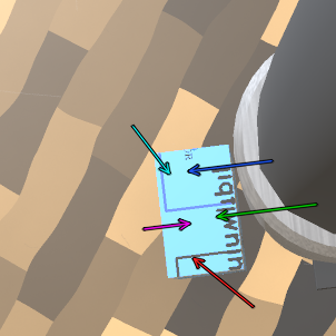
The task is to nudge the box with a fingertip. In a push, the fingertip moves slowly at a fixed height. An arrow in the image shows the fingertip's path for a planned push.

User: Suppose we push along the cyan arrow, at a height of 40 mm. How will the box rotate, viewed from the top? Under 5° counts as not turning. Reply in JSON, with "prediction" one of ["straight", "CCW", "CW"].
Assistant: {"prediction": "straight"}
